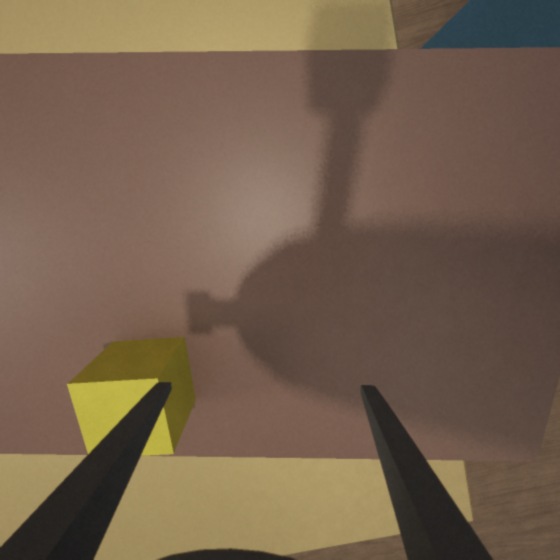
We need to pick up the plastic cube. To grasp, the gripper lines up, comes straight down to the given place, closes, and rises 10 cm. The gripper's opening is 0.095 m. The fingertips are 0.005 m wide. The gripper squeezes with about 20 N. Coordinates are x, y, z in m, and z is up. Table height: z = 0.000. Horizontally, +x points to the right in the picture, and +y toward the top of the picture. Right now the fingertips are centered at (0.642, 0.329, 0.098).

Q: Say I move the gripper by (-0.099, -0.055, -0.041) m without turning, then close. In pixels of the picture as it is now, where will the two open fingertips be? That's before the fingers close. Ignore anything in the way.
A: (53, 419) and (193, 421)

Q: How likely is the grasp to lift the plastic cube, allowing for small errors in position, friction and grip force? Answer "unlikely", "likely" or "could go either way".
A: could go either way
